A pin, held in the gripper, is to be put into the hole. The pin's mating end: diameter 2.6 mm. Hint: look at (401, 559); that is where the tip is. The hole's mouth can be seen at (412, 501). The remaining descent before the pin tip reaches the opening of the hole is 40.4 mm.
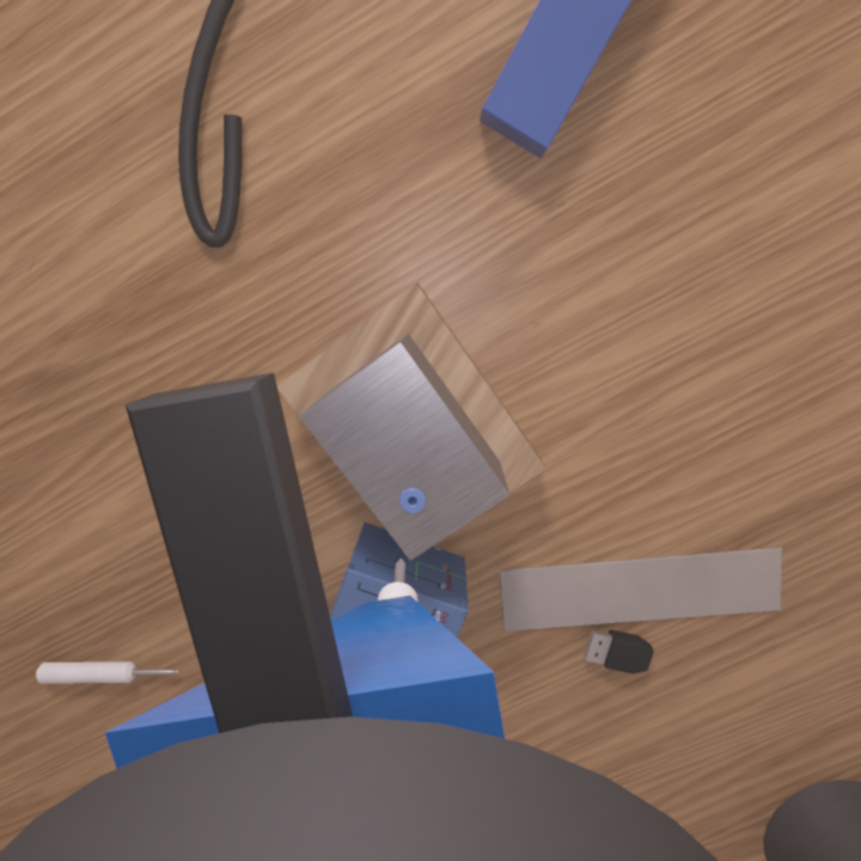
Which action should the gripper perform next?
Tilt the pin's back end 2° to the left, pivoting on its tip. Shift the pin 0.5 mm to the right and 2.3 mm toward the viewer. Then guide it straight in.
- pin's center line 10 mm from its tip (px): (399, 575)
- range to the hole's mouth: 20.9 cm
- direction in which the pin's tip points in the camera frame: [-0.01, -0.22, 0.98]
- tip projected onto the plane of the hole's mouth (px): (409, 507)
